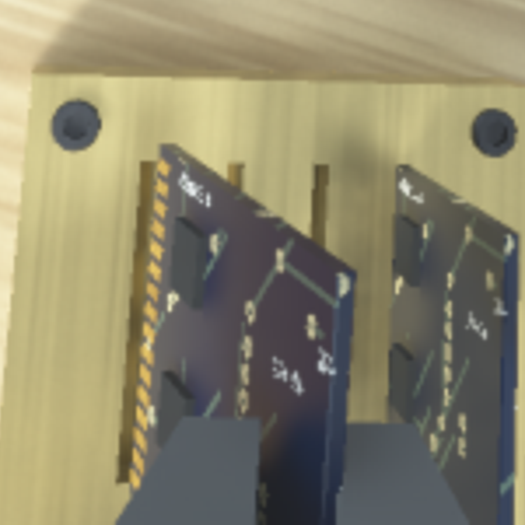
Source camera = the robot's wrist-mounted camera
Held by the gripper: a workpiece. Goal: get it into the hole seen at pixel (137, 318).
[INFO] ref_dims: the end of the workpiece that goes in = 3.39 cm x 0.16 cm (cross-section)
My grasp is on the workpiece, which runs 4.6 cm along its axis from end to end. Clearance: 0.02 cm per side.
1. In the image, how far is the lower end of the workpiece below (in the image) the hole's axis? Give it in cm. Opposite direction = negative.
-0.49
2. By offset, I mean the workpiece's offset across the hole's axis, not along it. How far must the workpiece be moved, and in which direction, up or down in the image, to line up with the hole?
4.9 mm down
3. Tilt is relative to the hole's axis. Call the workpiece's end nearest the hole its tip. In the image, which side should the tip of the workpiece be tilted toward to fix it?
Right
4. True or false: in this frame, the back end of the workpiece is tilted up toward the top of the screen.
False
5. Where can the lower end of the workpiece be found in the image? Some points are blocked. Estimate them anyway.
(151, 314)
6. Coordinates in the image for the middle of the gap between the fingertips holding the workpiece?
(296, 467)
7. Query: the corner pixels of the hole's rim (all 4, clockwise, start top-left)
(140, 161), (157, 161), (133, 483), (115, 484)
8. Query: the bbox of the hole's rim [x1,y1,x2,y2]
[115, 161, 157, 484]
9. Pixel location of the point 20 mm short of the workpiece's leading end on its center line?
(215, 387)
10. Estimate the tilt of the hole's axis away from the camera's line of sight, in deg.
14.9°
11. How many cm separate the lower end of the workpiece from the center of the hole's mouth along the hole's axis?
Can't tell exactly when looking along the axis: roughly 1.40 to 3.20 cm. A side view would settle it.
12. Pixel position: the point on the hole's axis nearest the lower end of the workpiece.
(148, 365)
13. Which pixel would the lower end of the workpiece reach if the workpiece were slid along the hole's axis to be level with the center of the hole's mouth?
(139, 273)
